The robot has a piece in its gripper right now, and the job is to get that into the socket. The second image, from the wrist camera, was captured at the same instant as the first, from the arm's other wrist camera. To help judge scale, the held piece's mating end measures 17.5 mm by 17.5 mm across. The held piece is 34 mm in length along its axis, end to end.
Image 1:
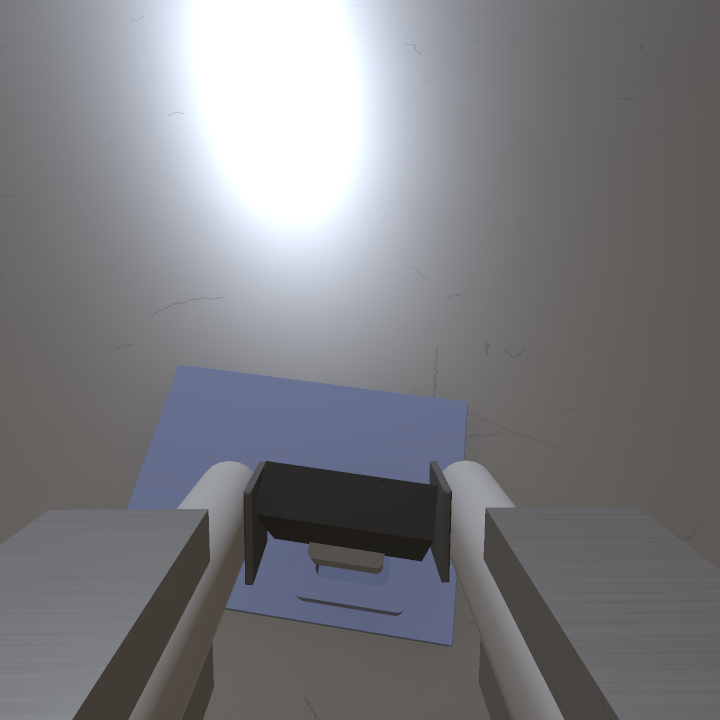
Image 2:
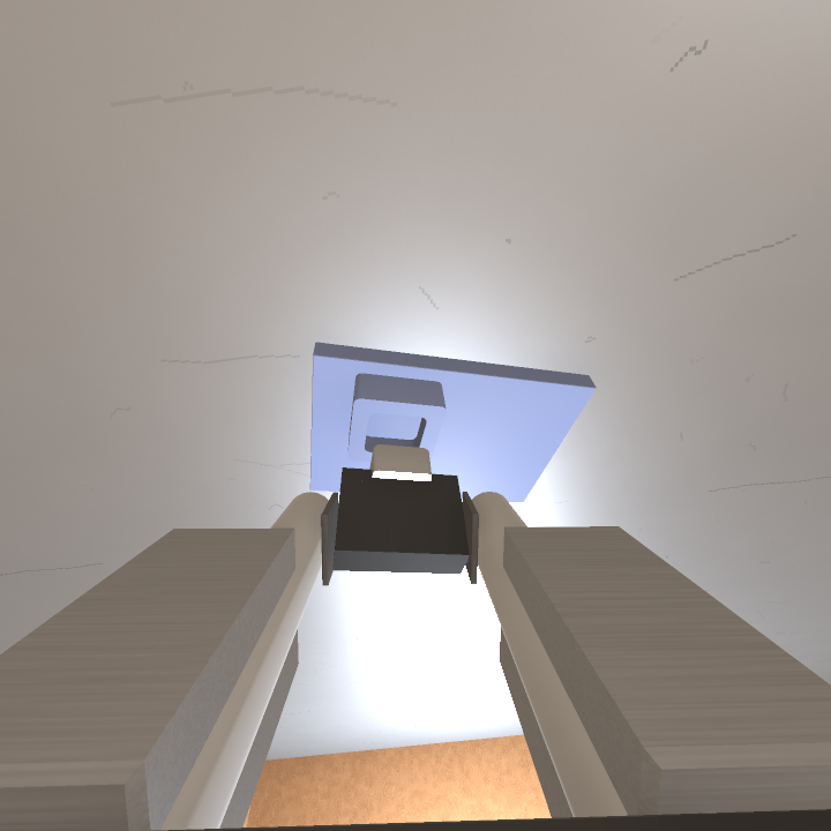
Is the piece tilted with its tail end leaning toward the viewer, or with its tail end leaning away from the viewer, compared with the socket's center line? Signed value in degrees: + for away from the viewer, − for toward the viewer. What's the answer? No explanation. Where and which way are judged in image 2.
0

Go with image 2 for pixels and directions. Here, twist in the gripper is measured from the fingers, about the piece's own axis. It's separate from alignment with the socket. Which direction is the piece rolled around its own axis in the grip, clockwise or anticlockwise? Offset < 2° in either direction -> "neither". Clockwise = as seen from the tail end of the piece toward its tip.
Clockwise

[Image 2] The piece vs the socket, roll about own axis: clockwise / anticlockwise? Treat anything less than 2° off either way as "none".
none

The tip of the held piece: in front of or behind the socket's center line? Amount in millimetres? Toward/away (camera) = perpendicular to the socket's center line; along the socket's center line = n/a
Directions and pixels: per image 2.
0.6 mm behind

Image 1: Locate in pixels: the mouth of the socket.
[355, 544]

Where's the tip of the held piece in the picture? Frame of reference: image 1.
[352, 533]

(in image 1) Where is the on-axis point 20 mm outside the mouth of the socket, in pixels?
[353, 528]

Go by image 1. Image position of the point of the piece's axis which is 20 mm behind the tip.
[349, 515]

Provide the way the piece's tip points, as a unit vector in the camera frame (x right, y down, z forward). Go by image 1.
[0.01, 0.48, 0.88]

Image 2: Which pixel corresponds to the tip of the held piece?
[397, 463]

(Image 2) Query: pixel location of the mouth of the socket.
[394, 435]

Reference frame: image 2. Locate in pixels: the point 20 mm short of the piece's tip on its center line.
[399, 517]

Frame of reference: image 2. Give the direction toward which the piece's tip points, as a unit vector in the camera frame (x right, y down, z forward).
[-0.06, -0.68, 0.73]

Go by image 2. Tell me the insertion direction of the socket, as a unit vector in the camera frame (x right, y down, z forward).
[-0.06, -0.69, 0.72]

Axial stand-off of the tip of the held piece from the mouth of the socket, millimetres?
12.0 mm

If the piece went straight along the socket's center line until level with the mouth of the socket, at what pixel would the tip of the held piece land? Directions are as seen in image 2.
[396, 436]

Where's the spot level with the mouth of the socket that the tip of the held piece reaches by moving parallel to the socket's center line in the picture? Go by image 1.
[353, 542]

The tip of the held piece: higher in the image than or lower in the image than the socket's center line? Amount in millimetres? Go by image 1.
0.5 mm higher
